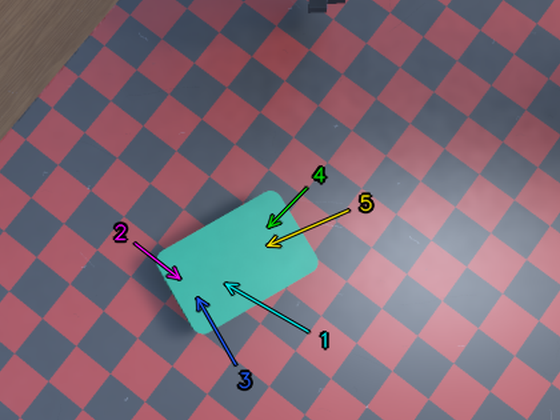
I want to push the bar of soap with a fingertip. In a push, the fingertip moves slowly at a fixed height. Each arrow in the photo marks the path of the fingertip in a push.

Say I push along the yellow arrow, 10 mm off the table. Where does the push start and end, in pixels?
From [348, 210] to [268, 245]

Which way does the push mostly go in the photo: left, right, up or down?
left

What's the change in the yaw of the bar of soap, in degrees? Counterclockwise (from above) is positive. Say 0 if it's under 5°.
0
